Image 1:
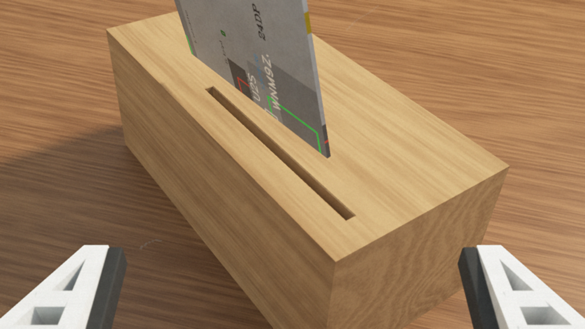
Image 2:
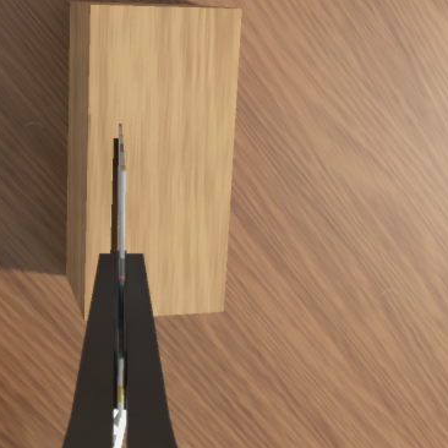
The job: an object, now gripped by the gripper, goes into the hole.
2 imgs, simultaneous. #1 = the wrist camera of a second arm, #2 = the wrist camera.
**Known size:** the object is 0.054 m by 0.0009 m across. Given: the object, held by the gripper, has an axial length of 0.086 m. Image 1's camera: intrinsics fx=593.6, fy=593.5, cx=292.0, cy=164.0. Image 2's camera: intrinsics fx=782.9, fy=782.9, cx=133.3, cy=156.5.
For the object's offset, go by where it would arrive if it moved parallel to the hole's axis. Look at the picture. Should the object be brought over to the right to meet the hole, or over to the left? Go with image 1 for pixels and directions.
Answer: right

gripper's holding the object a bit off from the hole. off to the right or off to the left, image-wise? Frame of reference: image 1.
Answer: to the left

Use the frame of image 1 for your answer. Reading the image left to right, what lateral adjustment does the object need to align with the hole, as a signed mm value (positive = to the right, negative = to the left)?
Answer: +4 mm

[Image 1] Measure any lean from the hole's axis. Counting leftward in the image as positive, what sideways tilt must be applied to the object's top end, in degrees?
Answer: -12°

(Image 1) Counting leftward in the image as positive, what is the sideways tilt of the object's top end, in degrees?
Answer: 12°

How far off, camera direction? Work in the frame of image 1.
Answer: 5 mm too far from the camera.

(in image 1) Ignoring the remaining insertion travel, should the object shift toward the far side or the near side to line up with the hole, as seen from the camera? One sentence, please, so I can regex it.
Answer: It should shift toward the near side.

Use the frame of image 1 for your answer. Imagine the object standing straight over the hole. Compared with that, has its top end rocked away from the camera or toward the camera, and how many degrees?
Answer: Toward the camera, 4 degrees.

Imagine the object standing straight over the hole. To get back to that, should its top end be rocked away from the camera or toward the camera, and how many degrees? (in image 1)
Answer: Away from the camera, 4 degrees.
